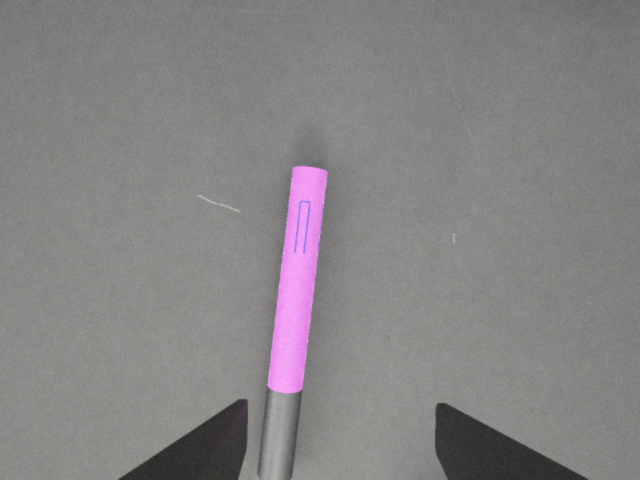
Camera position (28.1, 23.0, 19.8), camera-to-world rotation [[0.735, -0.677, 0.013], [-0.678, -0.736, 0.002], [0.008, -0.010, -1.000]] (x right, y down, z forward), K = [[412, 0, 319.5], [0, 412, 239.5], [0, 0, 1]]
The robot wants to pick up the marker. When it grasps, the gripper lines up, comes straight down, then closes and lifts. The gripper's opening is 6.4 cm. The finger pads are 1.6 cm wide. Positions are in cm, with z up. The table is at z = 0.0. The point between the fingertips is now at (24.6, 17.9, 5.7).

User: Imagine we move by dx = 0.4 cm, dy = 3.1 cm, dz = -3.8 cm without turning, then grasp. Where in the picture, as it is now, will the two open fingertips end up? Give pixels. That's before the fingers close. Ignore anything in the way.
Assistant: (221, 325) and (368, 328)

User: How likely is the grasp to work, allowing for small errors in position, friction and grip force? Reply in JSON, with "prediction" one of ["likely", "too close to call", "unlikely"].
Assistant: {"prediction": "unlikely"}
